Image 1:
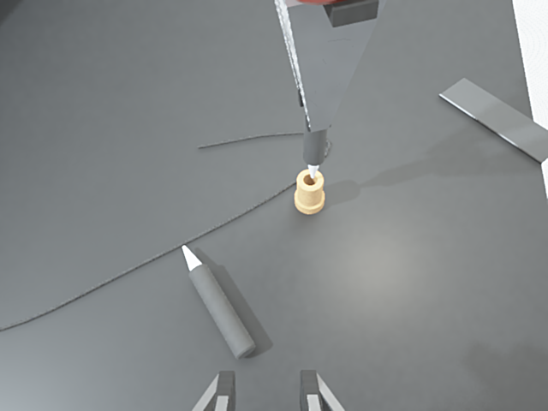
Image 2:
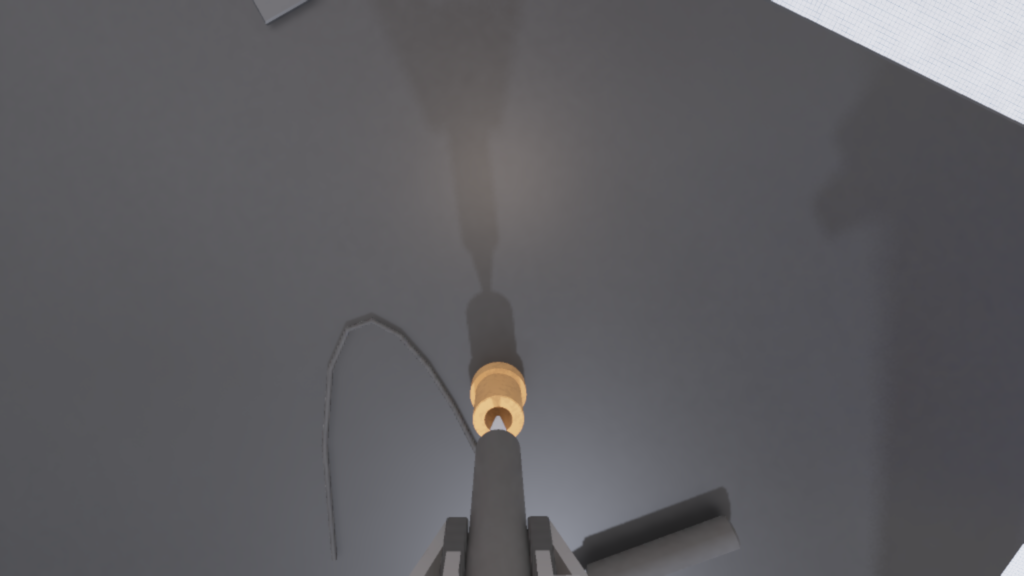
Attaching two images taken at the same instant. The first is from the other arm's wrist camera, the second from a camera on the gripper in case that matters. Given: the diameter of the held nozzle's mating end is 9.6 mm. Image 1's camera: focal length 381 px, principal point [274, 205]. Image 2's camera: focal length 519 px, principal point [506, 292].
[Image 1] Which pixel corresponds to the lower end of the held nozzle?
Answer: [312, 177]
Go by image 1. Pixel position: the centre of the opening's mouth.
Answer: [310, 179]
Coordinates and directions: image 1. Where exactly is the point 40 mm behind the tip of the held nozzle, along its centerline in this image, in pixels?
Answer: [315, 139]
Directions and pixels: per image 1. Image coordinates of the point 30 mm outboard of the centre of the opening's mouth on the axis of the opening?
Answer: [311, 152]
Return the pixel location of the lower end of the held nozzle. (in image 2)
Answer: [498, 418]
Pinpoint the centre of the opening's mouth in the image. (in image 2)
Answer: [498, 419]
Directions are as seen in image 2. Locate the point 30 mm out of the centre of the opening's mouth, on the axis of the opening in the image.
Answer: [498, 464]
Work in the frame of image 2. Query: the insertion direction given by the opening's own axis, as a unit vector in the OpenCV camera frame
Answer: [-0.02, -0.22, 0.98]
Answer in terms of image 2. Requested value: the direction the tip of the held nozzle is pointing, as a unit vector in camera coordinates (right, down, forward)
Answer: [-0.02, -0.21, 0.98]
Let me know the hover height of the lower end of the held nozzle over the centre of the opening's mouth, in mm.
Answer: 2.5 mm
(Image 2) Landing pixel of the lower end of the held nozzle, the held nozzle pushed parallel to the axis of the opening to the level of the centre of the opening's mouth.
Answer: [498, 415]
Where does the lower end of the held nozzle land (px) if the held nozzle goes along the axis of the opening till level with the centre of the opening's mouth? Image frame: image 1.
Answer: [312, 179]
